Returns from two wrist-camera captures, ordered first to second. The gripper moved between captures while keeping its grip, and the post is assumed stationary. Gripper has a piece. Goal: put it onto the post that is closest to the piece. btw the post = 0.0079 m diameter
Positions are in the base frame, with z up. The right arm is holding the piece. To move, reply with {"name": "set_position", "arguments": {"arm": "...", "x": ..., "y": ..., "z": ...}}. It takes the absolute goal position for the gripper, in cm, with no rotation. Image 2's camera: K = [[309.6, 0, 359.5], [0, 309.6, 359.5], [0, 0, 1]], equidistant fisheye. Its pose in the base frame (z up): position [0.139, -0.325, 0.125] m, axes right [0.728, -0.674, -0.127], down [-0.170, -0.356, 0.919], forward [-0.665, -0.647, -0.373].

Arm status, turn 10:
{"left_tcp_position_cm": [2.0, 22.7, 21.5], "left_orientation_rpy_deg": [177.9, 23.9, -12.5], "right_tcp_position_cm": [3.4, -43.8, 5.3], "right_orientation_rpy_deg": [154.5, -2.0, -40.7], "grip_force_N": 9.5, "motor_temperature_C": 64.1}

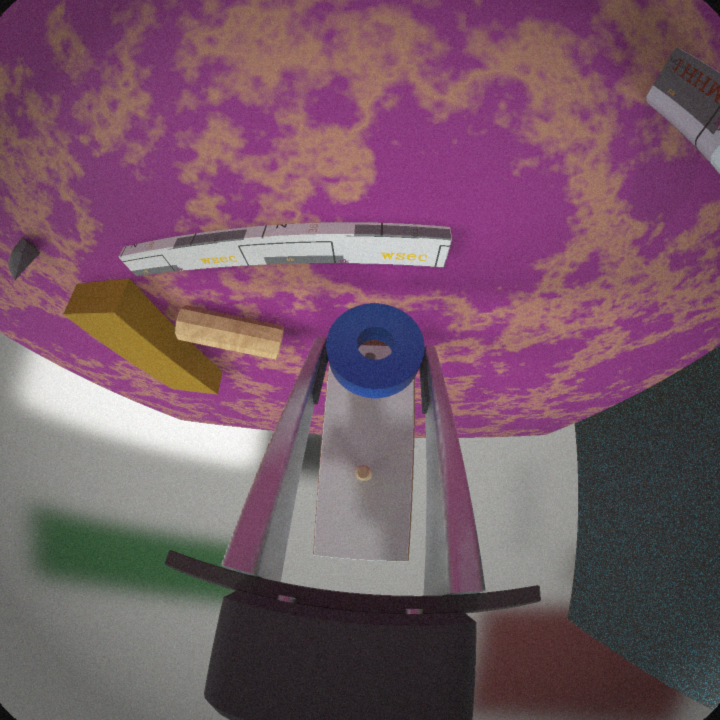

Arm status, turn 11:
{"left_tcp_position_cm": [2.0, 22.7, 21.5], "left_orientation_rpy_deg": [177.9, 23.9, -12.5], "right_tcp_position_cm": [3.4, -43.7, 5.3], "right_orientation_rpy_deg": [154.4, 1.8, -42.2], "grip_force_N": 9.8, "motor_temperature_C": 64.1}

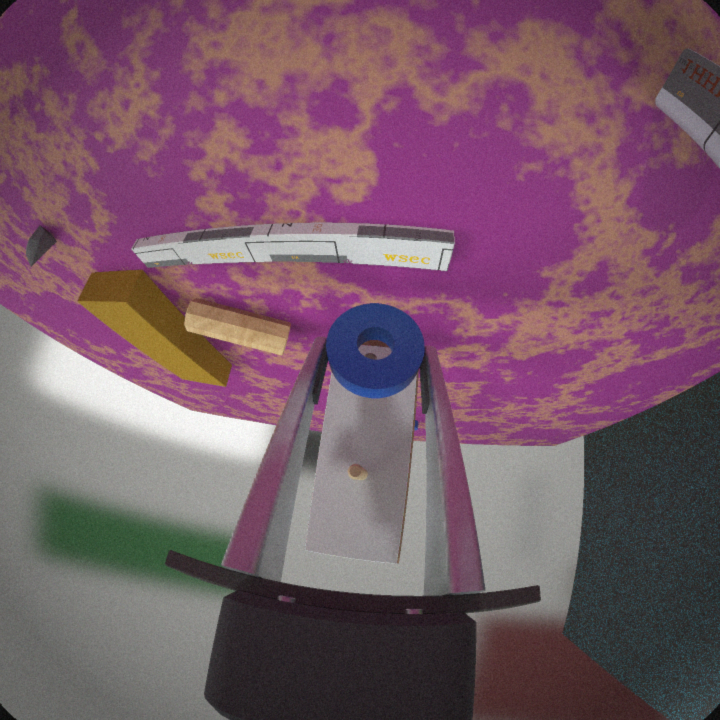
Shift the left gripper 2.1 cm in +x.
{"name": "set_position", "arguments": {"arm": "left", "x": 4.1, "y": 22.7, "z": 21.5}}
